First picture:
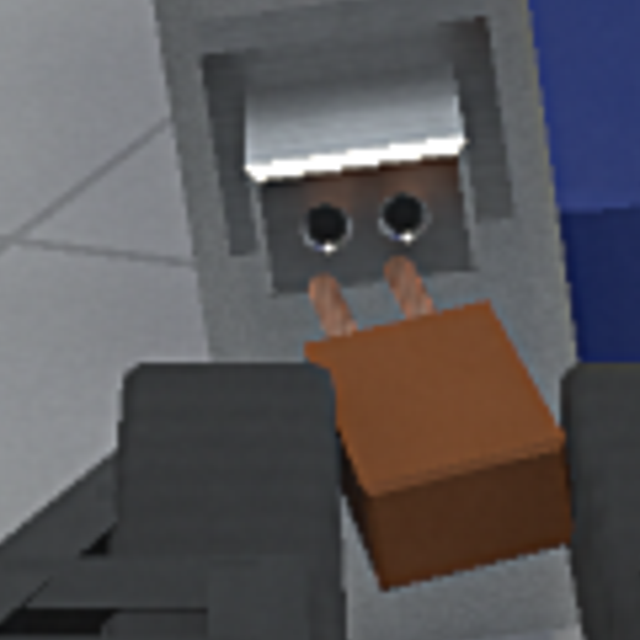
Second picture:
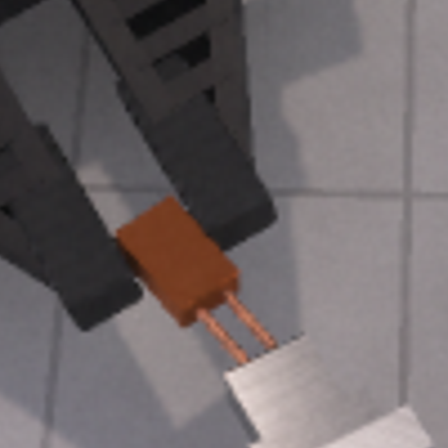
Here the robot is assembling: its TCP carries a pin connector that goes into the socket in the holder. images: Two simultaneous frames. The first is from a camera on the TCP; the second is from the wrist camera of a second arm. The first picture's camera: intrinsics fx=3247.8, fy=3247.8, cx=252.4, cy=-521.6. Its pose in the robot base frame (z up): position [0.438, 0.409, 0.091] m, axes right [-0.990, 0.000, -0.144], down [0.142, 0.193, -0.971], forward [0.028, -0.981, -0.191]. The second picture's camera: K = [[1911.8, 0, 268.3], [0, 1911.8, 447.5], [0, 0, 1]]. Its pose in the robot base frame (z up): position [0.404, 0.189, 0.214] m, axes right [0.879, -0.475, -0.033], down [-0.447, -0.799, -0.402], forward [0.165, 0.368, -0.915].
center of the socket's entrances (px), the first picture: (365, 222)
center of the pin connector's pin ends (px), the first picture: (361, 280)
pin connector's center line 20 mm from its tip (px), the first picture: (464, 496)
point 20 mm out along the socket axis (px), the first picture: (382, 436)
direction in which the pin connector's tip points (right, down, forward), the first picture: [-0.17, -0.18, 0.97]
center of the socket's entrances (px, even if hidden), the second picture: (264, 364)
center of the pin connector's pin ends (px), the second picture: (260, 356)
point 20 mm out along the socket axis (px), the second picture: (179, 224)
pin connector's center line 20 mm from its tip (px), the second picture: (151, 233)
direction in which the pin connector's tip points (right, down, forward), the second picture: [0.61, 0.71, -0.35]
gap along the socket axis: 1.9 mm
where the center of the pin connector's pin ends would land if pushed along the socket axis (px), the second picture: (269, 370)
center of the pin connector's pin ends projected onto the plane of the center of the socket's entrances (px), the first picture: (359, 262)
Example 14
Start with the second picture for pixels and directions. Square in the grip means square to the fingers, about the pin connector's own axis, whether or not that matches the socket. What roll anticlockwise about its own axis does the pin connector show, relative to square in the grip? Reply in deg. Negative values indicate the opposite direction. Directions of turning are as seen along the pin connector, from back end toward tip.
10
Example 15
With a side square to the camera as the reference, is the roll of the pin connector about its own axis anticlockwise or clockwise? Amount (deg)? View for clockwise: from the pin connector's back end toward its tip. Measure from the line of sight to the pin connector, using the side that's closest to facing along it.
Can't tell exactly from this view: somewhere between 1 deg anticlockwise and 48 deg anticlockwise. A closer look or another angle would help.
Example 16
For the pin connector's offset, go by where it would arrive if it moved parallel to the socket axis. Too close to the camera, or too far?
Too far.
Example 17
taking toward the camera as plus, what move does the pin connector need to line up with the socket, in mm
+1.9 mm
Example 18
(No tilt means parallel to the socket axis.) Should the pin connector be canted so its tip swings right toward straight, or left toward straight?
Left
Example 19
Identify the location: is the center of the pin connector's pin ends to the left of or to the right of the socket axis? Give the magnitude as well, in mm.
right, 0.1 mm
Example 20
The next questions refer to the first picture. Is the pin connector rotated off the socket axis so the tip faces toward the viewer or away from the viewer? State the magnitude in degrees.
0 deg
